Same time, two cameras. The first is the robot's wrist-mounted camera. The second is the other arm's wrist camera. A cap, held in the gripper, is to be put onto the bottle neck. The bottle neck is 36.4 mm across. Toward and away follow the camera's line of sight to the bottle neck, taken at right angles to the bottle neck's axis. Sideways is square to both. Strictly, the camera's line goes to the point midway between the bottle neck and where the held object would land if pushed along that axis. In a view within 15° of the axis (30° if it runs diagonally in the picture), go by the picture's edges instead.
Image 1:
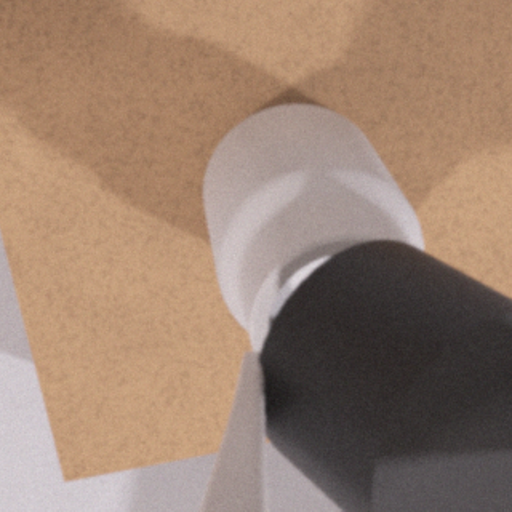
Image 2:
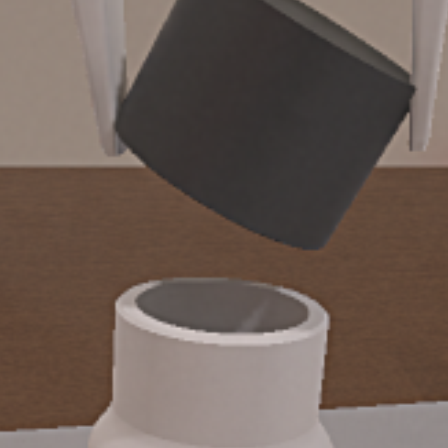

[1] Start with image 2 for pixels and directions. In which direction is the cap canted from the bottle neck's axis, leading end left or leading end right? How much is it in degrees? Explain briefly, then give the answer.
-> Leading end at (221, 182)
20 mm back along its center line: (282, 76)
If it were straight, that would be at (229, 59)
The difference has a component of 53.3 px right
At about 6.18 px/mm, that's 53.3 / 6.18 = 8.6 mm
Its rear end leans asin(8.6 / 20) = 25° that way, so its leading end points left
Answer: Left, 25 degrees

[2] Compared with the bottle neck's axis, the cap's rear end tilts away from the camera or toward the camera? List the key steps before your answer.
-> If it were straight, the cap would be seen about 79° from end-on
It's seen about 78° from end-on
Its rear end leans 79 - 78 = 1° toward the camera, so its leading end points away from the camera
Answer: Toward

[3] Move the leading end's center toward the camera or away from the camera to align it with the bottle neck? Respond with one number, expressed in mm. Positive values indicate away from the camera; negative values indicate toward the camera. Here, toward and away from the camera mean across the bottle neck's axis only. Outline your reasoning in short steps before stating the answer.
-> Image 2: leading end at (221, 182), bottle neck at (222, 305)
Image 1: leading end at (356, 353), bottle neck at (346, 324)
Let g be the gap along the axis, d the offset away from image 2's camera, and s the offset to the right in image 2
s ≈ -1.8 mm
In image 2 it looks 20.5 mm out along the axis: 0.96 g + 0.29 d = 20.5
In image 1 it looks 5.1 mm out along the axis: 0.53 g - 0.82 d + 0.21 s = 5.1
Solving: g = 19.6 mm, d = 6.0 mm
Answer: -6.0
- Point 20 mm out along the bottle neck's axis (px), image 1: (370, 384)
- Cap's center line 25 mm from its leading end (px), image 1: (460, 427)
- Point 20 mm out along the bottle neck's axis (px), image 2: (231, 188)
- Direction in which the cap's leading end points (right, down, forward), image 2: [-0.49, 0.78, 0.40]
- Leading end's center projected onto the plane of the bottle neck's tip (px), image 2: (213, 295)
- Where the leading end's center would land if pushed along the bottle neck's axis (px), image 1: (334, 297)

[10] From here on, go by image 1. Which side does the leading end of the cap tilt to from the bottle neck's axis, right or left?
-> Left

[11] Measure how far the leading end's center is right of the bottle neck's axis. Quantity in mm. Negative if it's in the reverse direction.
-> -0.2

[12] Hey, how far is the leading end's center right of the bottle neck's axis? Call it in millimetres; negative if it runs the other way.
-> -0.2
